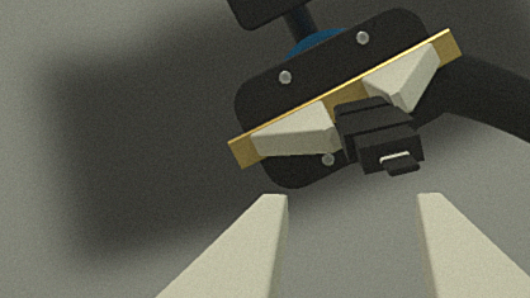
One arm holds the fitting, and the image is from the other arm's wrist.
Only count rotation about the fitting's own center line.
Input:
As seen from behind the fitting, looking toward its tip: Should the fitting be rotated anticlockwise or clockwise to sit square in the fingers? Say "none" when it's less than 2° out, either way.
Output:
clockwise
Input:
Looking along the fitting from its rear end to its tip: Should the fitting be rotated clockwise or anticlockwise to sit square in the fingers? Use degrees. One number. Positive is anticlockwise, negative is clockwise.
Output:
-15
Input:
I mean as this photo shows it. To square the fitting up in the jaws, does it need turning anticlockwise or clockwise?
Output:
anticlockwise
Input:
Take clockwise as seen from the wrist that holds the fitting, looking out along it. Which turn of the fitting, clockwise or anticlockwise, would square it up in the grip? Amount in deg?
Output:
clockwise, 15°
